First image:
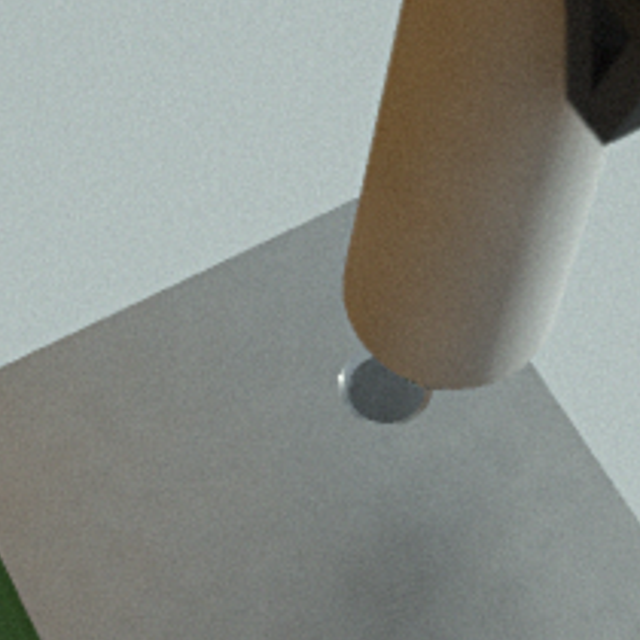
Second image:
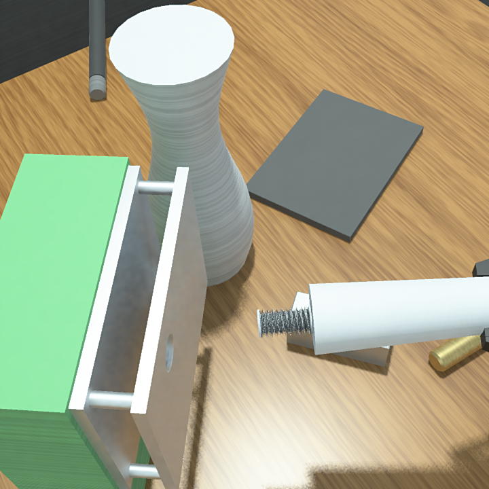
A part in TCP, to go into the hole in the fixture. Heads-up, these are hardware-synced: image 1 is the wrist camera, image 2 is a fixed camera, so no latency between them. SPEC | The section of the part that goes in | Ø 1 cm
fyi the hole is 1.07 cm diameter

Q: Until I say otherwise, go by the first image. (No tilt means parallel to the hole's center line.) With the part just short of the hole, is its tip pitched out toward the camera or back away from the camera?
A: Back away from the camera

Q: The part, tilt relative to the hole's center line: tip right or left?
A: left

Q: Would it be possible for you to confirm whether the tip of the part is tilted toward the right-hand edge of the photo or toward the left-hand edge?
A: It is tilted toward the left-hand edge.

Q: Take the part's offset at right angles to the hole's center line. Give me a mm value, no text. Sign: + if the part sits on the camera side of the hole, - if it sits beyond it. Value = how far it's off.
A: 11
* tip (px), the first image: (433, 354)
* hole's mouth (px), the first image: (386, 384)
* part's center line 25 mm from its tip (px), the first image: (458, 259)
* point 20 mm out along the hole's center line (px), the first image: (382, 312)
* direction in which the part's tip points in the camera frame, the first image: [-0.10, 0.33, 0.94]
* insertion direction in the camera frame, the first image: [0.00, 0.42, 0.91]
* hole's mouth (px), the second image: (169, 352)
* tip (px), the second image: (258, 323)
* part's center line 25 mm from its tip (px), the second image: (333, 317)
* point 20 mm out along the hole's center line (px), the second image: (230, 355)
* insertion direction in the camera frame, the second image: [-1.00, -0.04, 0.09]
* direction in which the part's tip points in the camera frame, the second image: [-1.00, 0.09, 0.05]
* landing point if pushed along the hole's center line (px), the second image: (174, 319)
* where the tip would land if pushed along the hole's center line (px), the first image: (432, 453)

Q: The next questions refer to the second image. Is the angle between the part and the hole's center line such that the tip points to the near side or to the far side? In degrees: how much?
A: 1° to the near side

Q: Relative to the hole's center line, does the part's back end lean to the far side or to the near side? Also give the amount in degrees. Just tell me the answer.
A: 1° to the far side

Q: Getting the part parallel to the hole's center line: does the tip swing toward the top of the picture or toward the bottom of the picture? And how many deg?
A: 8° up

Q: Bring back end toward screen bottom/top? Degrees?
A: Toward screen bottom, 8°

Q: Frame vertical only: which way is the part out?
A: Toward the top

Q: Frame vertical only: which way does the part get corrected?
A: Toward the bottom
